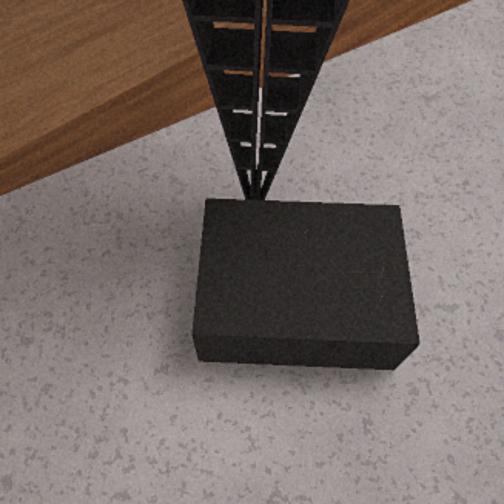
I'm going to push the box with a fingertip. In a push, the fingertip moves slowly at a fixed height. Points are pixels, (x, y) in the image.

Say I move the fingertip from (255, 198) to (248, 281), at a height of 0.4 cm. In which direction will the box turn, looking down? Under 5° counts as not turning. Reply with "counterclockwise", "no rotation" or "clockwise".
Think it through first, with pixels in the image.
In the image, it goes mostly down.
The center of mass is at (299, 283). Projected to the push's height, it's at (296, 294).
The push's line passes left of the center of mass.
Pushing down, left of the center of mass, turns it counterclockwise.
Answer: counterclockwise
